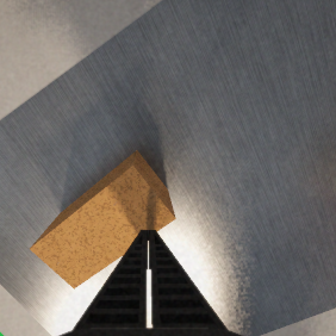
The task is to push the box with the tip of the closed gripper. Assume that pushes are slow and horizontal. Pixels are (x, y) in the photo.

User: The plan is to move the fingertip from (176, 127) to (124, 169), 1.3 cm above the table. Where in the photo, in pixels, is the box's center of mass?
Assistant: (107, 215)

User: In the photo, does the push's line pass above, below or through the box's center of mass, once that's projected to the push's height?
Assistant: Above it

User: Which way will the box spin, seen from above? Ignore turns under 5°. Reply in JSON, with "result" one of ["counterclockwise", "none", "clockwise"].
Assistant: {"result": "counterclockwise"}
